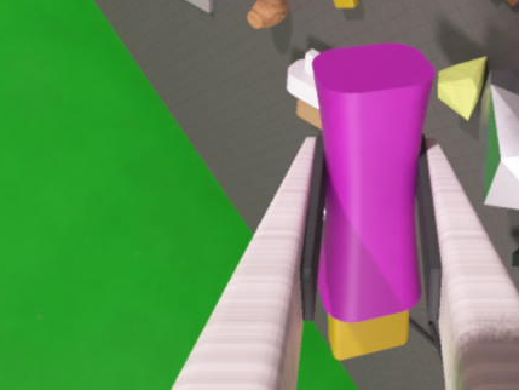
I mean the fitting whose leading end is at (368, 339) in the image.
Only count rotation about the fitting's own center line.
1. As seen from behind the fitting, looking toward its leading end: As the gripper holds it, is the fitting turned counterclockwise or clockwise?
counterclockwise
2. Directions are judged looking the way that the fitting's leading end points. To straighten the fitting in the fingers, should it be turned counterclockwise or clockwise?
clockwise
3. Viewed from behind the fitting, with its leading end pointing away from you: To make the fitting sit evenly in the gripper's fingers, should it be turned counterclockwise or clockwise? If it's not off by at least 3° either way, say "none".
clockwise
